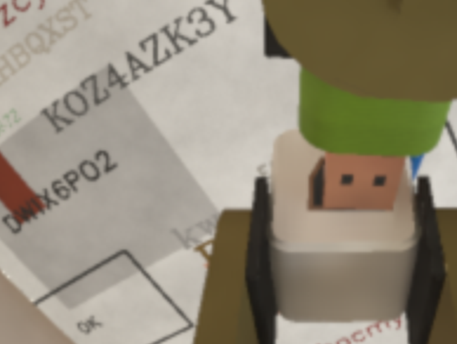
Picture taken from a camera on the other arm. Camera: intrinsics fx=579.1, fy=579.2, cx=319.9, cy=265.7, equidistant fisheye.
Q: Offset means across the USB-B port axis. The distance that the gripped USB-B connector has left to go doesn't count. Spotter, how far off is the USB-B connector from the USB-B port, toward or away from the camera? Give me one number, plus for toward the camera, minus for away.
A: +1 mm

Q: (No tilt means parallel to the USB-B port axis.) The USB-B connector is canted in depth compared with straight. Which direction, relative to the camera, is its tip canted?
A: Away from the camera

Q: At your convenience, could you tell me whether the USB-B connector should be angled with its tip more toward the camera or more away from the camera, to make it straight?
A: Toward

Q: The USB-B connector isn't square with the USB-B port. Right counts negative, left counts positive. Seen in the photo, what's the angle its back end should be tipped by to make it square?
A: 4°

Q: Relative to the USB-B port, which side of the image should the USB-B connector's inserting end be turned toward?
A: Right

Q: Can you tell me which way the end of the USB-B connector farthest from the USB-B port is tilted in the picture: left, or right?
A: Right

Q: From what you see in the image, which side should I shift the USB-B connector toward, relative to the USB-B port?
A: The left
